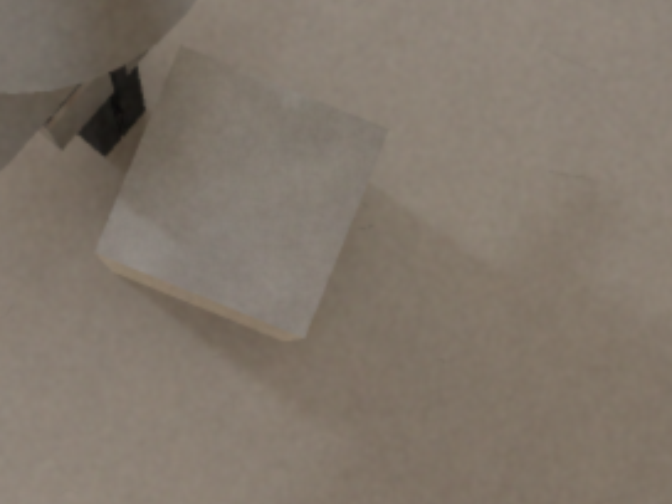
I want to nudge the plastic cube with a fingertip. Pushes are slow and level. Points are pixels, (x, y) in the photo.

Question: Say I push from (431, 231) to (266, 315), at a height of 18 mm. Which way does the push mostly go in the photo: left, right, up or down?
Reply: left

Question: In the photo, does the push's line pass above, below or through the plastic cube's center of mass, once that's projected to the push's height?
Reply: Below it

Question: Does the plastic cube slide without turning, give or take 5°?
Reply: No
